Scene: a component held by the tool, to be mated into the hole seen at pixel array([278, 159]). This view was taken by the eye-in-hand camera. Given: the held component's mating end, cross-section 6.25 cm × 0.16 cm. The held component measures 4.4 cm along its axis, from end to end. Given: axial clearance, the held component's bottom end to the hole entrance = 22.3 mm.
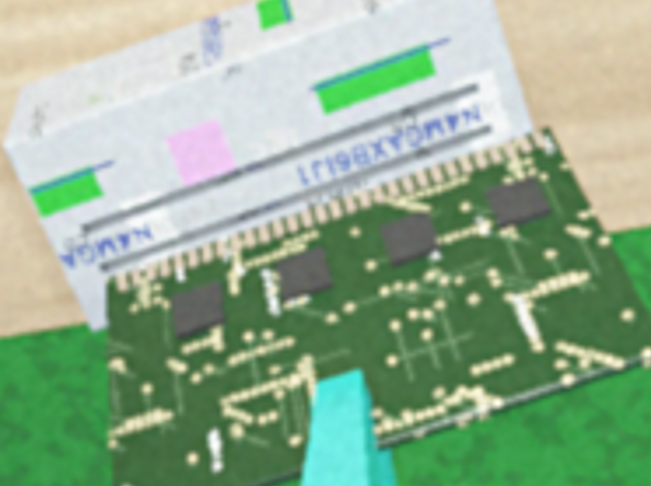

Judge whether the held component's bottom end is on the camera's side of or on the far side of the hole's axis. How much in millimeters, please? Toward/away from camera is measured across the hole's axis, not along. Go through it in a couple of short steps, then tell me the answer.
Leading end at (325, 206), hole at (278, 159)
Gap along the axis ≈ 22.3 mm
Pushed straight in, it lands at (310, 146)
Its miss has a component of 6.2 px towards the camera
Scale that way ≈ 6.26 px/mm
Offset = 6.2 / 6.26 = 1.0 mm
=> camera's side, 1.0 mm
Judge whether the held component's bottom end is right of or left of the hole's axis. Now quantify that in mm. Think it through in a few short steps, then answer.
Leading end at (325, 206), hole at (278, 159)
Gap along the axis ≈ 22.3 mm
Pushed straight in, it lands at (310, 146)
Its miss has a component of 34.4 px right
Scale that way ≈ 6.75 px/mm
Offset = 34.4 / 6.75 = 5.1 mm
=> right, 5.1 mm
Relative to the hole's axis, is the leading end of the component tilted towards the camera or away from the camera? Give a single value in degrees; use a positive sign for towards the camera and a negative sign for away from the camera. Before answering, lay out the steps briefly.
Leading end at (325, 206)
30 mm back along its center line: (365, 356)
If it were straight, that would be at (351, 311)
The difference has a component of 49.4 px away from the camera
At about 7.62 px/mm, that's 49.4 / 7.62 = 6.5 mm
Its tail end leans asin(6.5 / 30) = 13° that way, so its leading end points towards the camera
=> 13
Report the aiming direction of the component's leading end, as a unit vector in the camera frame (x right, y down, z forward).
[-0.13, -0.57, 0.81]
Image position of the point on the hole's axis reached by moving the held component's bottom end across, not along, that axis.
(289, 221)
